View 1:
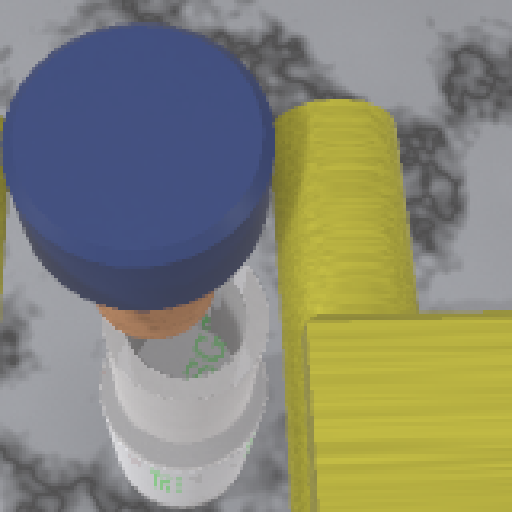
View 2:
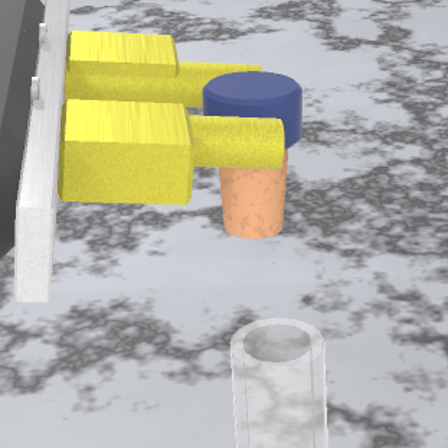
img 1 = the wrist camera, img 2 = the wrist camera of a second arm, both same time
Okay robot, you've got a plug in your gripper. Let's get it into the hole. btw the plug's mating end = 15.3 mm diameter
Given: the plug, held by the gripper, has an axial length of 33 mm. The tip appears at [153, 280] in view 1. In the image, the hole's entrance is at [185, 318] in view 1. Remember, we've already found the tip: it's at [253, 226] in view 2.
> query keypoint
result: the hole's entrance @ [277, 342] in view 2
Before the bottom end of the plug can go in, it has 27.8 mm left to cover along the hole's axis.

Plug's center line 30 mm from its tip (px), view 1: [138, 149]
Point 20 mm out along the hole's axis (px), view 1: [187, 269]
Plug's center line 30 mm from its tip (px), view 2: [252, 97]
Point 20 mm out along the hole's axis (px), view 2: [273, 263]
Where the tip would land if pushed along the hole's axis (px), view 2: [258, 336]
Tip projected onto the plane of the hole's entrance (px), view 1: [157, 346]
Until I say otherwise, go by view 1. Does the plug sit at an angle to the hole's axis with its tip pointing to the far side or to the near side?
Near side
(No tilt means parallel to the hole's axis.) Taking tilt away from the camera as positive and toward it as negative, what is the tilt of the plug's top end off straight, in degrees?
+3°
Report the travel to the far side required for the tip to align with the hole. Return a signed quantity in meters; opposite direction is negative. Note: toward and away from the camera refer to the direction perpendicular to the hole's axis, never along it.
0.0037
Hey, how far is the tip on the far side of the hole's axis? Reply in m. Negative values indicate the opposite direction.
-0.0037
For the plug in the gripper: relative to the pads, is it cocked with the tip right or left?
Right
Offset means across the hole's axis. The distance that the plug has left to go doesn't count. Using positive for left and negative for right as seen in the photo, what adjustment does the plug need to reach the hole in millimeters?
-3.6 mm
